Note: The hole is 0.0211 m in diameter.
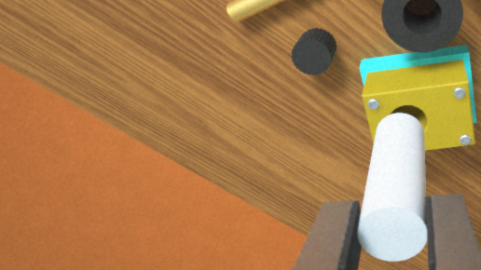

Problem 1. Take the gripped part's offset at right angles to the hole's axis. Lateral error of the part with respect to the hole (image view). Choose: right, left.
Left
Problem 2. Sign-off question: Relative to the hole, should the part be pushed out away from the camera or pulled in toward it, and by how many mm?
Out away from the camera, 25 mm
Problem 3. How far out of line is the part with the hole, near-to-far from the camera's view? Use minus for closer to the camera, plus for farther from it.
-25 mm
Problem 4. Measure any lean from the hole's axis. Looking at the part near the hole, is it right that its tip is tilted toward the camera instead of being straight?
No
